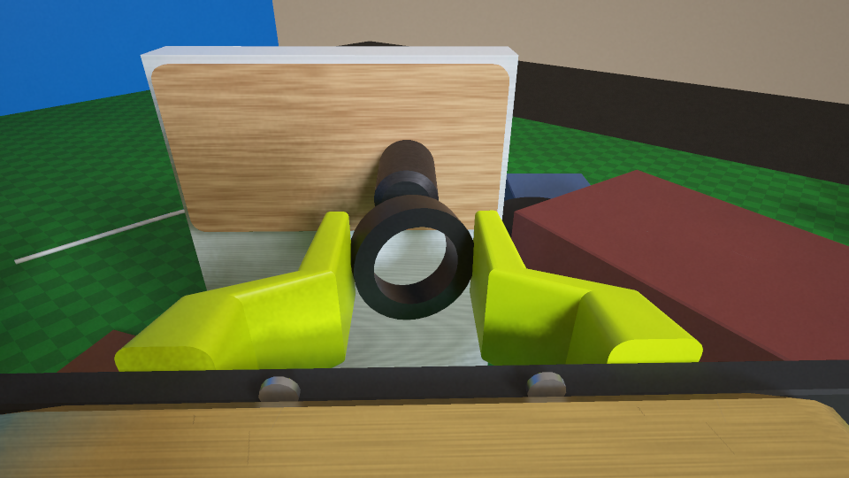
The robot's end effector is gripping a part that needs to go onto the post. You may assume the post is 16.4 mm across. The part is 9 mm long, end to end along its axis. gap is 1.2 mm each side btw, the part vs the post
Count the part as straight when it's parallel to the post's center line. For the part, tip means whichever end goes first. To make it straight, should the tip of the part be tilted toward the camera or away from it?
The tip should be tilted 5.3° toward the camera.
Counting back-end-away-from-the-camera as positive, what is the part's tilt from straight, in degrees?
-5.3 degrees
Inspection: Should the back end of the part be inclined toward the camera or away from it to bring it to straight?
The back end should be inclined 5.3° away from the camera.
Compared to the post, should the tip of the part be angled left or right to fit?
Right.
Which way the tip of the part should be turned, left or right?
It should be turned to the right.
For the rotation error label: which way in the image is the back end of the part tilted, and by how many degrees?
Right, 13.6°
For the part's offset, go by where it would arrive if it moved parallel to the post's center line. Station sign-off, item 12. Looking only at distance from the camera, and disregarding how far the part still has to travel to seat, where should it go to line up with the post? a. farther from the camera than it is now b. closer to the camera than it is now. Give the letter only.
b
